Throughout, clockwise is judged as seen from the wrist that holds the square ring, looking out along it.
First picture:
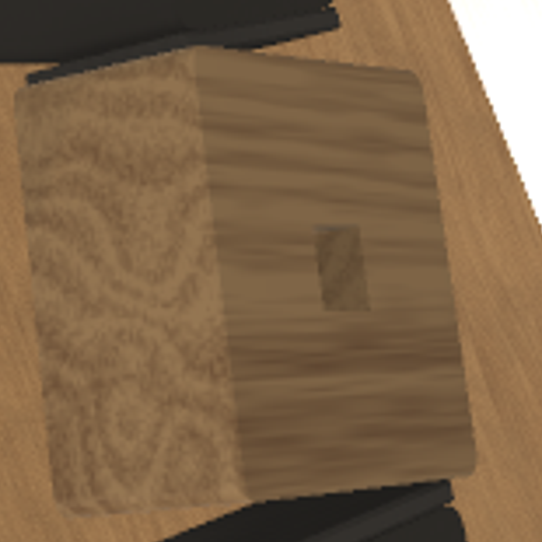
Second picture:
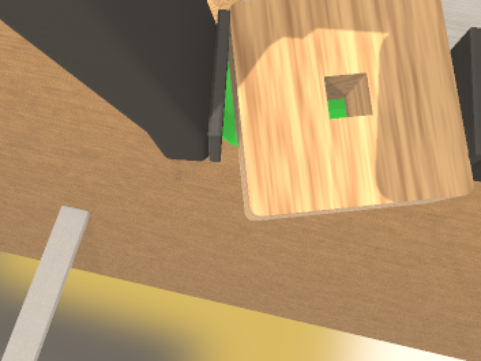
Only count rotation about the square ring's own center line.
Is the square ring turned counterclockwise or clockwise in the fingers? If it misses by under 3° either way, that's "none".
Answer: Counterclockwise
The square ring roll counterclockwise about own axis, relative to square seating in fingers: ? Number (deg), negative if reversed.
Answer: 10
